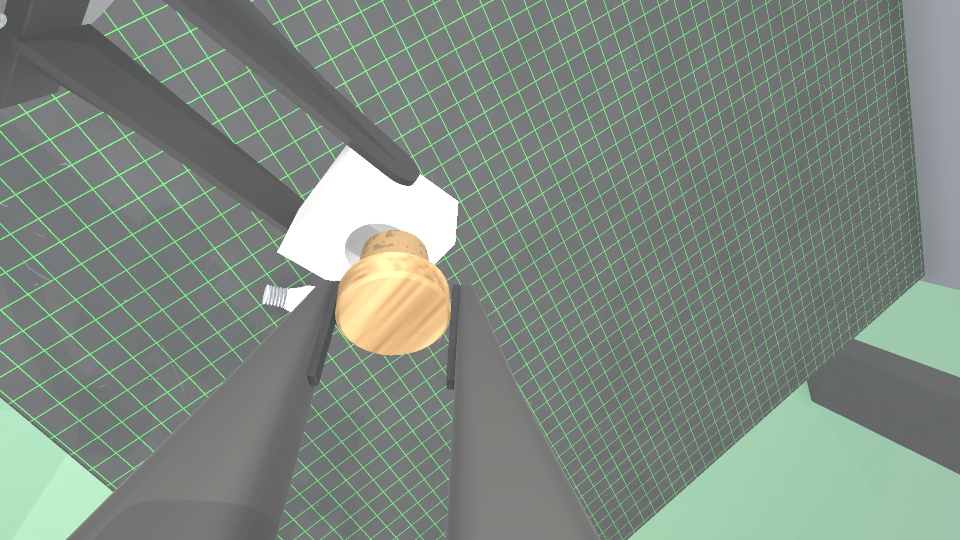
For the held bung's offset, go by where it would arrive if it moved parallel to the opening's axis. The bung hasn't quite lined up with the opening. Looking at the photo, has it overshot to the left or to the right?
It has overshot to the right.
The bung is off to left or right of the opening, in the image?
Right
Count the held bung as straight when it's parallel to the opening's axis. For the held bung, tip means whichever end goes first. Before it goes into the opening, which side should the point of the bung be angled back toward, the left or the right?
It should be angled back toward the right.
